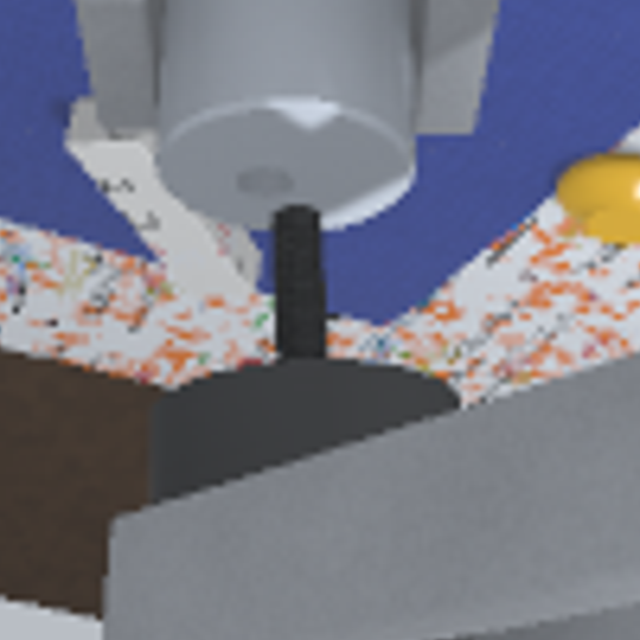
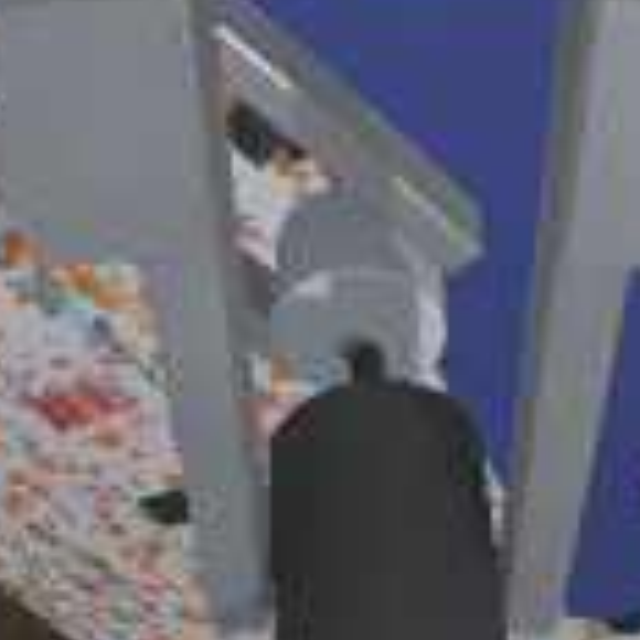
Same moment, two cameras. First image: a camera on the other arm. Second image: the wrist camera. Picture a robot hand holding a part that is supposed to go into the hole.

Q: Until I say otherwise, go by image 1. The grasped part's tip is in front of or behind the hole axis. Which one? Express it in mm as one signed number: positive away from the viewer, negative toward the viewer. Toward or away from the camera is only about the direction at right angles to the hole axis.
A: -1.3
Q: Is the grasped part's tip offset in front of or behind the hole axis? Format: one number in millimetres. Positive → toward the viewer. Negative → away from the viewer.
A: 1.3
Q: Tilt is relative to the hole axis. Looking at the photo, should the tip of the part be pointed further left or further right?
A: It should be pointed further right.
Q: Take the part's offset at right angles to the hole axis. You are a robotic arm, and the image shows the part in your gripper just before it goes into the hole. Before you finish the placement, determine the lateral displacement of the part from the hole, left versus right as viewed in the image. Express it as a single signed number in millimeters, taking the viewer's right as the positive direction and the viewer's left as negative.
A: +3.6 mm
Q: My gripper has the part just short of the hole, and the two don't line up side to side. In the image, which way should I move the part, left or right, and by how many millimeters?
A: Left, 3.6 mm
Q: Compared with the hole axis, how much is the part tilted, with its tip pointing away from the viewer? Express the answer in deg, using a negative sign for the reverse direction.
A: -1
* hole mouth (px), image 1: (265, 182)
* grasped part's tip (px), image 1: (296, 216)
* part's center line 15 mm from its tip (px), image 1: (301, 339)
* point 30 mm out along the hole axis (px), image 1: (259, 428)
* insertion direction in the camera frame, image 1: [0.02, -0.92, 0.39]
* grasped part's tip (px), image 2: (365, 355)
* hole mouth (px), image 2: (355, 349)
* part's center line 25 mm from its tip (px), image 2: (375, 463)
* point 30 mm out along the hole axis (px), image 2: (354, 479)
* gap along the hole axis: 5.0 mm
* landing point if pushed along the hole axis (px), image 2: (365, 335)
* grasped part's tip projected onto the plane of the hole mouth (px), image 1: (296, 177)
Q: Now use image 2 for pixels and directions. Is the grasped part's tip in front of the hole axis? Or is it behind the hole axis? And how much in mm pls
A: 3.4 mm in front
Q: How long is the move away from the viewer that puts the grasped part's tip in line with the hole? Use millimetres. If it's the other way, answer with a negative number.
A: 3.4
